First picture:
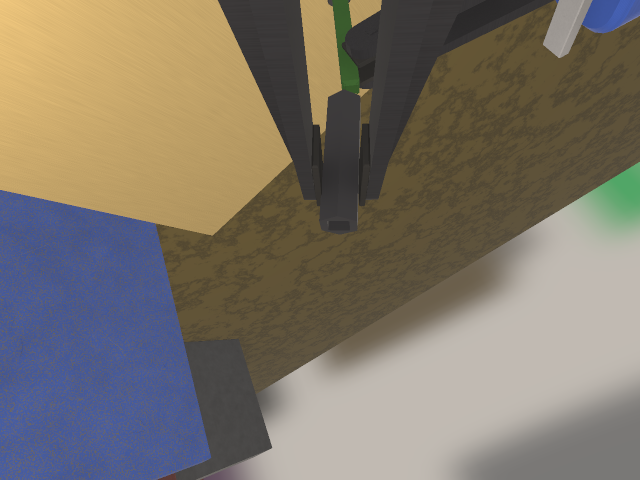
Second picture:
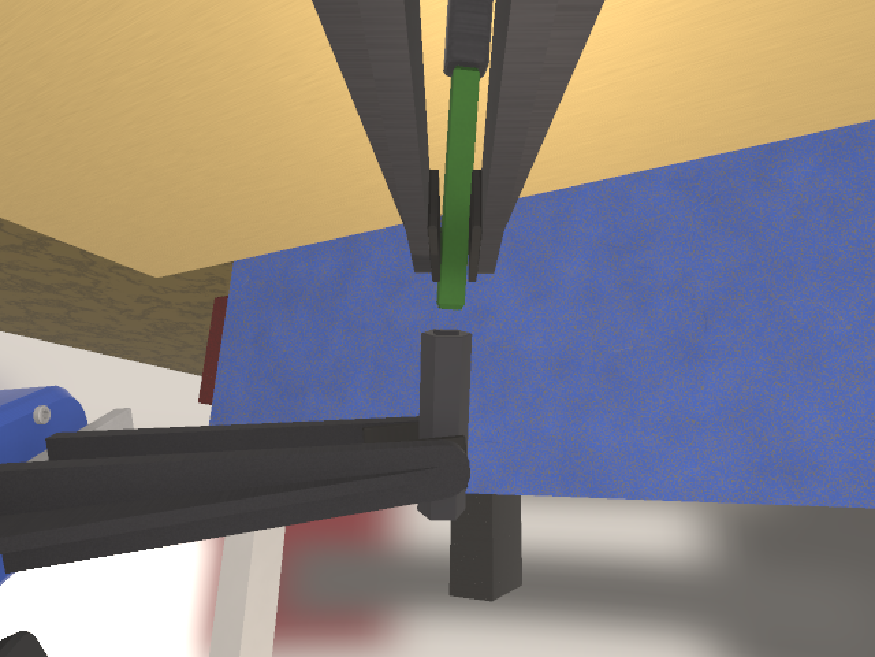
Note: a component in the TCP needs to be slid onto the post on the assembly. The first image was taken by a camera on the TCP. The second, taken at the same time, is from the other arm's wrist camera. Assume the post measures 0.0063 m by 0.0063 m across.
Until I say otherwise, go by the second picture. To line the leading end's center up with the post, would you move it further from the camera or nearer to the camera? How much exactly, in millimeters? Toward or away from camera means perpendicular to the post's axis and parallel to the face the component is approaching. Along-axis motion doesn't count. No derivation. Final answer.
nearer, 2.8 mm
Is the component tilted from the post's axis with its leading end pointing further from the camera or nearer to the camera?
nearer
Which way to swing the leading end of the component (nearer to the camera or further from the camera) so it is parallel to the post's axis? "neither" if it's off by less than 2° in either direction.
further
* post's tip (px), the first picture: (351, 89)
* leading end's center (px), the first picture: (344, 102)
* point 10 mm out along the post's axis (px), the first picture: (353, 110)
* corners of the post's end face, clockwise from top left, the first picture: (343, 84), (358, 83), (358, 94), (344, 96)
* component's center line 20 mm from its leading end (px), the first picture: (342, 148)
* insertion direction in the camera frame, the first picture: [-0.05, -0.89, 0.45]
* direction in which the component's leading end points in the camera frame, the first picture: [0.06, -0.92, 0.39]
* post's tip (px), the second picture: (449, 309)
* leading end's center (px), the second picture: (446, 332)
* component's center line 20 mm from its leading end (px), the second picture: (444, 408)
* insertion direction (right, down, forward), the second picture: [0.06, -1.00, -0.05]
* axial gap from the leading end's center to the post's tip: 6.0 mm
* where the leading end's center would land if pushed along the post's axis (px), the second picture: (448, 309)
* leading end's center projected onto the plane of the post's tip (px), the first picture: (343, 90)
